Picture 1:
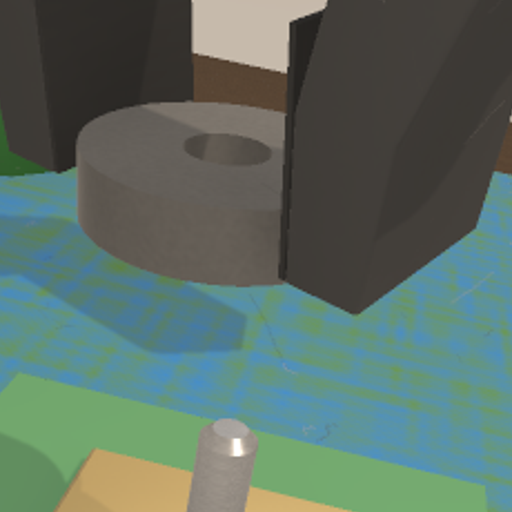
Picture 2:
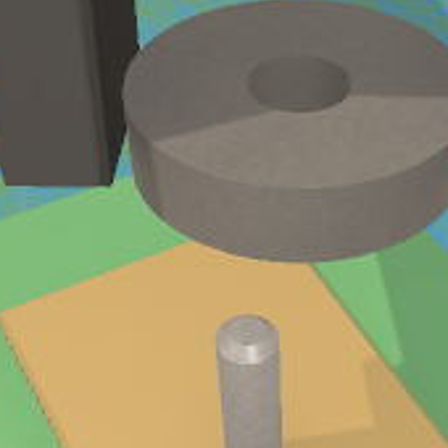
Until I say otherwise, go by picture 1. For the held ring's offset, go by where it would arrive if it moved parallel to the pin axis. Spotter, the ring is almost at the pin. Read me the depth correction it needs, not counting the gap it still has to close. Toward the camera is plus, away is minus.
+3.1 mm
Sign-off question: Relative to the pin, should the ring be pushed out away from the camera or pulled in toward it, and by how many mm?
In toward the camera, 3.1 mm
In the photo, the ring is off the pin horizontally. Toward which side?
The left side
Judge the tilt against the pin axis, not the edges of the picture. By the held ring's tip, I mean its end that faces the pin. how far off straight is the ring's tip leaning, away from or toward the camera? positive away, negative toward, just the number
+4.0°
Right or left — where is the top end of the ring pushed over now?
It is pushed over to the left.
